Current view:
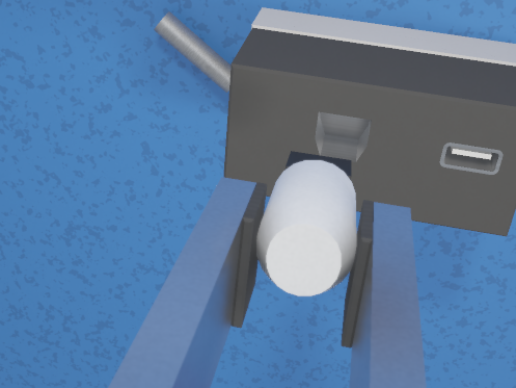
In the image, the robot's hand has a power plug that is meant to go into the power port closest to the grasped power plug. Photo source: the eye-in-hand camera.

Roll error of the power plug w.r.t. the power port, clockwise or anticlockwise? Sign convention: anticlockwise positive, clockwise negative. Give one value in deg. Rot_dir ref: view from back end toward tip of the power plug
0.0
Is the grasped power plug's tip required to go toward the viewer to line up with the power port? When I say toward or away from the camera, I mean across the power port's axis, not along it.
No
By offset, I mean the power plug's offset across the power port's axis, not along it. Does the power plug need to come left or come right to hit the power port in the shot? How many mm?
Right, 3.7 mm
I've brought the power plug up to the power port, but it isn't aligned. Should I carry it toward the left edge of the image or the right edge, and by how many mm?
The right edge, 3.7 mm
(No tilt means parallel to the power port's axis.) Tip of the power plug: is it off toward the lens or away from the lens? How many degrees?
Away from the lens, 14.1°
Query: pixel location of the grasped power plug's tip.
(316, 182)
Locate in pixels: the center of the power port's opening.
(341, 138)
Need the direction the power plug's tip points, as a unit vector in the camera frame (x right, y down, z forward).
[0.10, -0.27, 0.96]
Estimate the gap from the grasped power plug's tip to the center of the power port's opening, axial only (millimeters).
27.9 mm
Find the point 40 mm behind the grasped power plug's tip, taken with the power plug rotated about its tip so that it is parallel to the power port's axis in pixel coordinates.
(291, 301)
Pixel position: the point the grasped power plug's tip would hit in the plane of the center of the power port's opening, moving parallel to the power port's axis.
(328, 127)
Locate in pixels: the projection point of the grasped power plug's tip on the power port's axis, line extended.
(331, 194)
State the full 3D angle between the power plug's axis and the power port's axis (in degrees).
14.1°
